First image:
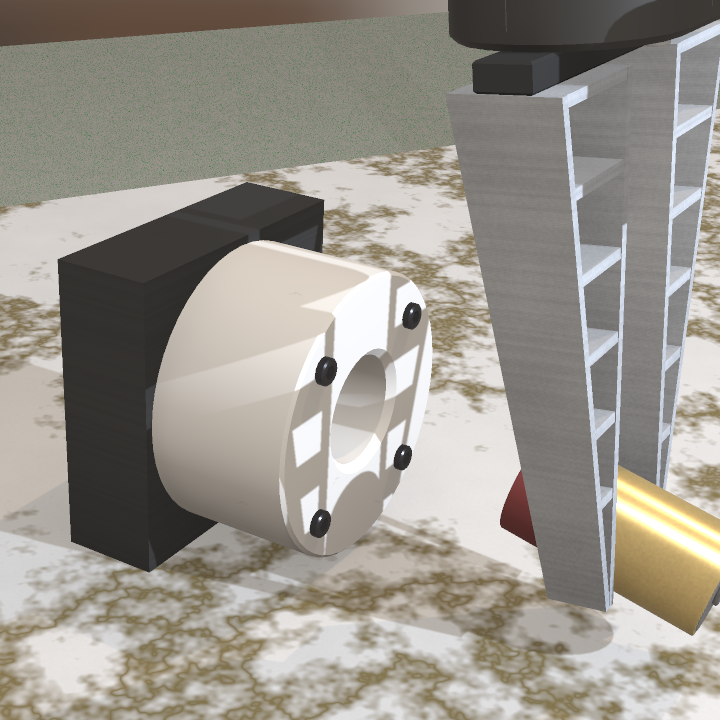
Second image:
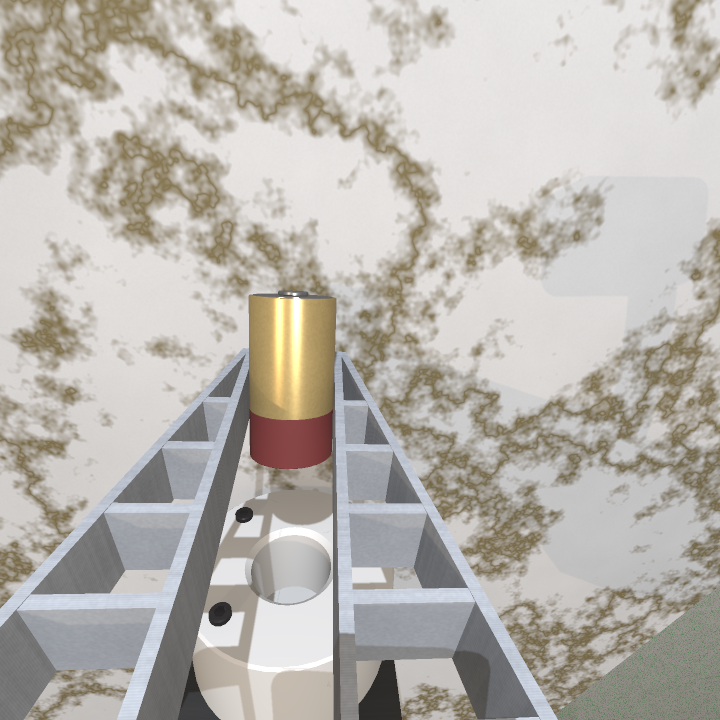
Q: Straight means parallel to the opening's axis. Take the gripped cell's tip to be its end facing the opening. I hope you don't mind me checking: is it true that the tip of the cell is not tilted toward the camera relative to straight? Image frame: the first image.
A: No

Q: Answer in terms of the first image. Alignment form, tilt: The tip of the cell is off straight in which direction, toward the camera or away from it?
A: The tip is off straight by 7.2° toward the camera.

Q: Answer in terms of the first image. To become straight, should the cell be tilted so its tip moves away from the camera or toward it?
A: It should be tilted so its tip moves away from the camera.

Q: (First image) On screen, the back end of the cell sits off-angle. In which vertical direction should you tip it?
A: Up

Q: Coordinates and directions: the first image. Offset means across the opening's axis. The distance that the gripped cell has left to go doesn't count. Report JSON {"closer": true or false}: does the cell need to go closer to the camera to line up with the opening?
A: {"closer": true}

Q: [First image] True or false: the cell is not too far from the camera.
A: False

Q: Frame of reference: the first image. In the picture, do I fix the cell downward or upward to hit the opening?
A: Fix it upward in the picture.
